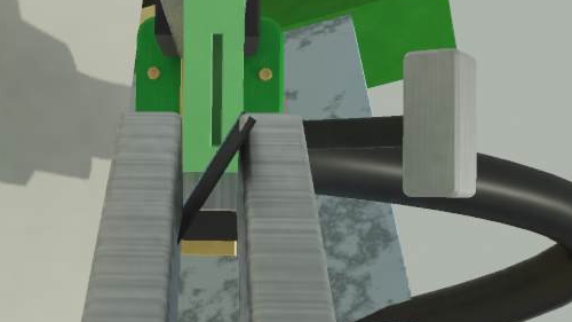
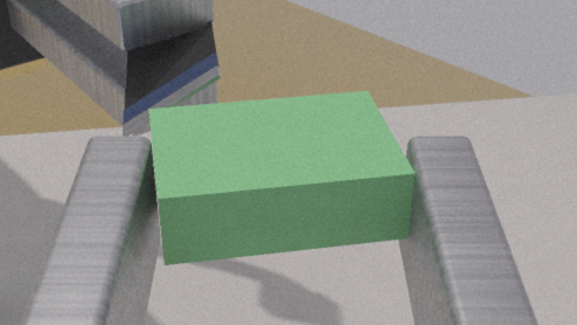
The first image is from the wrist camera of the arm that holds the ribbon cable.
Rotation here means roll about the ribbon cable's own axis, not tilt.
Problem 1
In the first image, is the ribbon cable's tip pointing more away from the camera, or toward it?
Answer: away
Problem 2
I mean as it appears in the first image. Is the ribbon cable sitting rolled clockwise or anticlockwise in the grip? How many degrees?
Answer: clockwise, 32°
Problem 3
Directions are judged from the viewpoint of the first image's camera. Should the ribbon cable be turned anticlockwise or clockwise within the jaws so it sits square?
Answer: anticlockwise
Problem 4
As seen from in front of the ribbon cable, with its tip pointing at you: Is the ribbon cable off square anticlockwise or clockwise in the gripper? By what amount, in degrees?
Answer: anticlockwise, 32°
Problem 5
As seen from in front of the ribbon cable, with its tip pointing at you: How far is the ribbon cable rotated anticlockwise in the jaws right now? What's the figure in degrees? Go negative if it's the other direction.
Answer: +32
